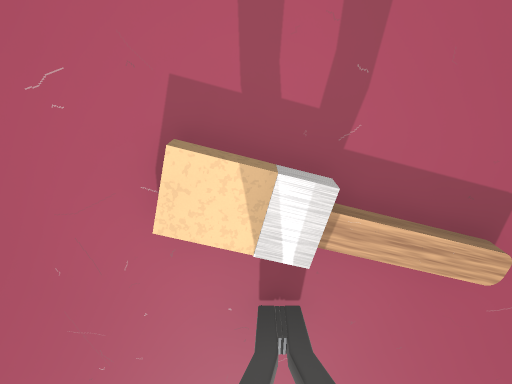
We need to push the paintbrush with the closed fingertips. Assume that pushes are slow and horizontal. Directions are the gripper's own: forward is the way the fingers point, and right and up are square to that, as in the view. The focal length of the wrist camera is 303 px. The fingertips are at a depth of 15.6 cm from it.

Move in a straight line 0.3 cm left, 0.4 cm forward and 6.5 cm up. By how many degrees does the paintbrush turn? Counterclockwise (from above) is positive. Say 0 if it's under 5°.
-20

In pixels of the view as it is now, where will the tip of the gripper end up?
(278, 196)

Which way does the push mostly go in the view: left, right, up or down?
up

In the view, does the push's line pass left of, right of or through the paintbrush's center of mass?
Left of it

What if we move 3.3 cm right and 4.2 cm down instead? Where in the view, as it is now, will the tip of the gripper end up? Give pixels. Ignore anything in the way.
(333, 368)

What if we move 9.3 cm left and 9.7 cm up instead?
(43, 122)

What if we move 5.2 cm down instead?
(275, 380)

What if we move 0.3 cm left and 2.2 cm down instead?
(271, 343)
